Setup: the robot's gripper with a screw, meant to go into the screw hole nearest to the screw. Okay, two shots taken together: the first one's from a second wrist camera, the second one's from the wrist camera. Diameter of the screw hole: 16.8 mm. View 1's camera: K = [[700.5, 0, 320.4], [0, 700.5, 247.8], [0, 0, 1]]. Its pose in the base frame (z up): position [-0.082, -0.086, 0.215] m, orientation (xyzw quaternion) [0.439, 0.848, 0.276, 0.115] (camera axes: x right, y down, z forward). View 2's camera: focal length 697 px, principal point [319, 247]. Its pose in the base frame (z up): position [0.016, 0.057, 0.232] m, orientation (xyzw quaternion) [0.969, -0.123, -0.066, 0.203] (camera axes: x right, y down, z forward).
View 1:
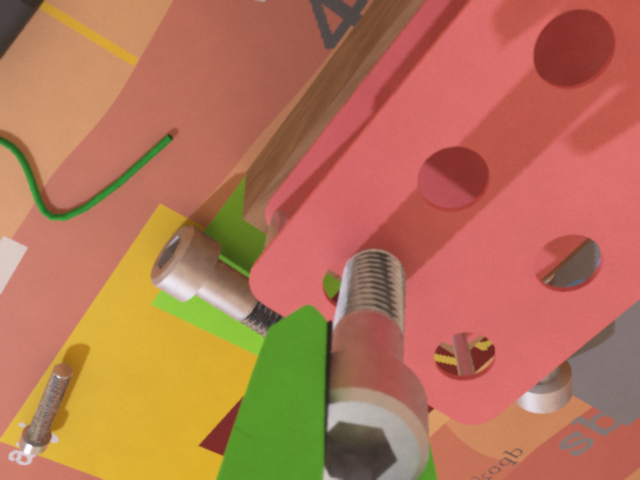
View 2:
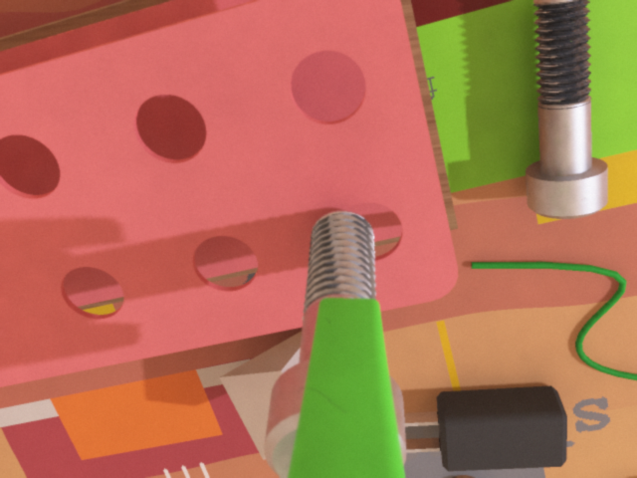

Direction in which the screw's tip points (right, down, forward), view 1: [0.12, -0.42, 0.90]
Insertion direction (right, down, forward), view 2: [0.05, -0.51, 0.86]
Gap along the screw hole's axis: 1.0 mm
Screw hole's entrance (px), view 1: [355, 286]
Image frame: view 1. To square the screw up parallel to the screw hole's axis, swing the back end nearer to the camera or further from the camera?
Further
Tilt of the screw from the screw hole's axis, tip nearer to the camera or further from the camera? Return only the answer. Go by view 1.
Further
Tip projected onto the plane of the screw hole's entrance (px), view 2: [342, 233]
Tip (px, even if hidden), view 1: [374, 275]
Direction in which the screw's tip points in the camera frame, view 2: [0.05, -0.61, 0.79]
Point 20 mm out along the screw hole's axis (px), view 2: [369, 276]
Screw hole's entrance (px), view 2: [368, 232]
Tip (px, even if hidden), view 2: [342, 235]
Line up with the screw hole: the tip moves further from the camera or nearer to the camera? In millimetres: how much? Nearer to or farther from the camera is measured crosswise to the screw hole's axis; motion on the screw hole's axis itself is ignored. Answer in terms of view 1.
Further, 4.0 mm
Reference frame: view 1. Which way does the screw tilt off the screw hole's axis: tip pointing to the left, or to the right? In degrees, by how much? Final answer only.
Right, 4°
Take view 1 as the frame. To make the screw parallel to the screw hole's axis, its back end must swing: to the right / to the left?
Right
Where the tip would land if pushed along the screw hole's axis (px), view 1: [374, 272]
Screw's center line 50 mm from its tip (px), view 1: [361, 396]
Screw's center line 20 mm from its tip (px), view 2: [340, 288]
